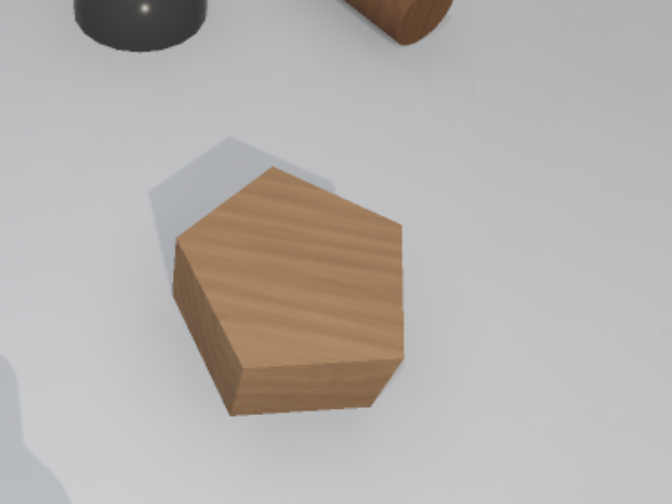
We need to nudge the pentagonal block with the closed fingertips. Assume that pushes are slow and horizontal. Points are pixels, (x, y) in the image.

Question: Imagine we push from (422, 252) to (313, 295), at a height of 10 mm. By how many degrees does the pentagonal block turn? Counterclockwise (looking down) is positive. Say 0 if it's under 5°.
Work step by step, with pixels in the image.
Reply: In the image, it goes mostly left.
The center of mass is at (288, 293). Projected to the push's height, it's at (284, 305).
The push's line passes through the center of mass.
Pushing left, through the center of mass, slides it with almost no turn.
Answer: 0
